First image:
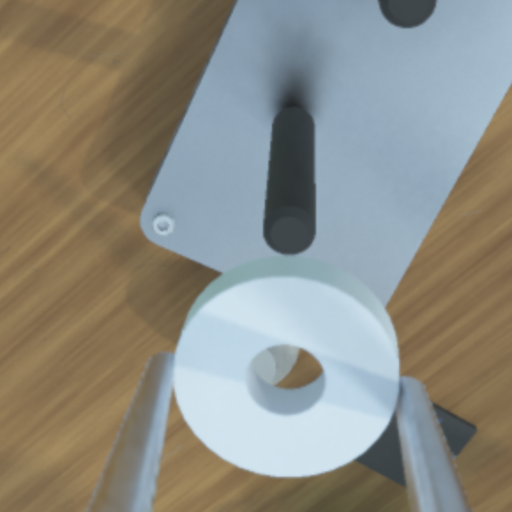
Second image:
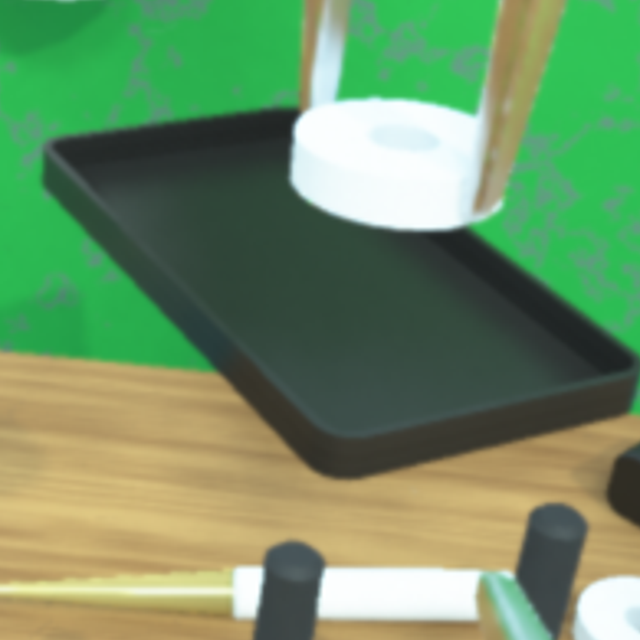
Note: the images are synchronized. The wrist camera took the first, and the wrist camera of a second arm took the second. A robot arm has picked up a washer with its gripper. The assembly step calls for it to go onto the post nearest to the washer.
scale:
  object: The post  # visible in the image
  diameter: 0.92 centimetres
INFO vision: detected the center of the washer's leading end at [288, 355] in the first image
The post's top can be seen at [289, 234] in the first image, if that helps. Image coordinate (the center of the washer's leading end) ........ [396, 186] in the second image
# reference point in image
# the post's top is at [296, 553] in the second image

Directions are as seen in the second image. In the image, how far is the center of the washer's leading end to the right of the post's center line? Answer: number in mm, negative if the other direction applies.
5.5
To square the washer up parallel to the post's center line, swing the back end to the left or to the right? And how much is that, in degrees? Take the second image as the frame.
right, 1°
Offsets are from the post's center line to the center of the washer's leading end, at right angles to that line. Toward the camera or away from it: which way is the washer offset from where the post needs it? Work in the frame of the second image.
Away
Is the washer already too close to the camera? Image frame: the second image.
No
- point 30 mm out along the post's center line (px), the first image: [285, 313]
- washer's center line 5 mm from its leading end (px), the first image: [286, 373]
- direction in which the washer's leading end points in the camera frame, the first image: [0.06, -0.39, 0.92]
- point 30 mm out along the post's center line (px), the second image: [322, 381]
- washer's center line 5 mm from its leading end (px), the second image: [401, 150]
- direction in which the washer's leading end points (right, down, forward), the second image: [-0.05, 0.86, 0.50]
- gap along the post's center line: 57.8 mm
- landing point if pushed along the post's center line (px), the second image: [337, 535]
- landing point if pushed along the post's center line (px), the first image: [294, 189]
